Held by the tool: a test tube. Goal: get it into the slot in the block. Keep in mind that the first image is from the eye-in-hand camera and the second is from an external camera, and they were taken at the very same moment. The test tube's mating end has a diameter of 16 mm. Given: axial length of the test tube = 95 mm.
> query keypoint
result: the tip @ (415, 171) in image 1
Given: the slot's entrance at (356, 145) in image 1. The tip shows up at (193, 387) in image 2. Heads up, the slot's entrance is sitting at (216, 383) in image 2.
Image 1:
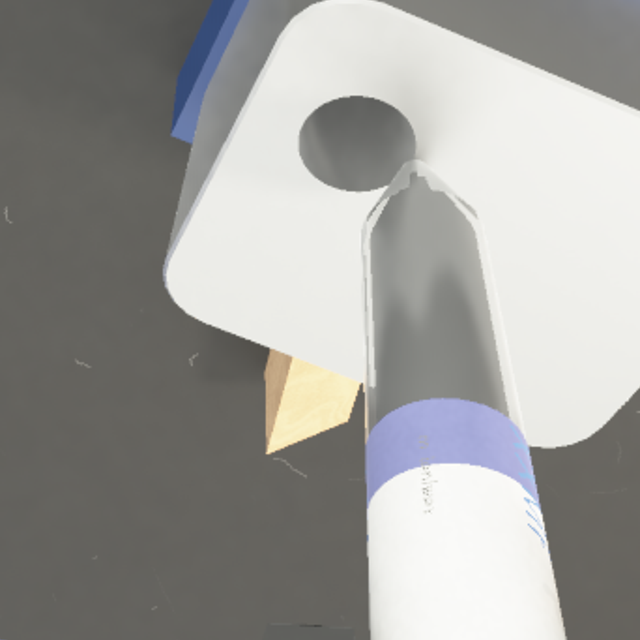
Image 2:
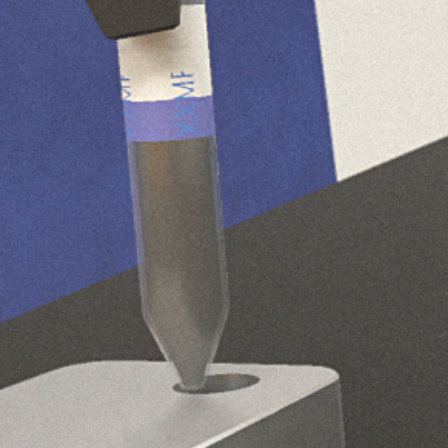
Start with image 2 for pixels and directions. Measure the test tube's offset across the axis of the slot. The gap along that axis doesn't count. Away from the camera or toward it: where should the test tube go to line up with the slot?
Away from it
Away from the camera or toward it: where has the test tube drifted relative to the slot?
Toward it
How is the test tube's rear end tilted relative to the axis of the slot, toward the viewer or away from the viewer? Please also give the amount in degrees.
0 deg
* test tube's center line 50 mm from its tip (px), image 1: (449, 482)
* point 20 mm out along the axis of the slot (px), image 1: (358, 239)
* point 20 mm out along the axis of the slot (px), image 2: (206, 281)
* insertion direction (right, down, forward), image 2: [0.07, 0.99, 0.15]
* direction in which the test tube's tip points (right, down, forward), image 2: [0.07, 0.99, 0.15]
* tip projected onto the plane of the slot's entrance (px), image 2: (193, 394)
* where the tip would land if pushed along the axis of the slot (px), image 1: (414, 165)
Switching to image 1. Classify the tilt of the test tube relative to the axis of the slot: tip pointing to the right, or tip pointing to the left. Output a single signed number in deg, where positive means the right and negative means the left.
0
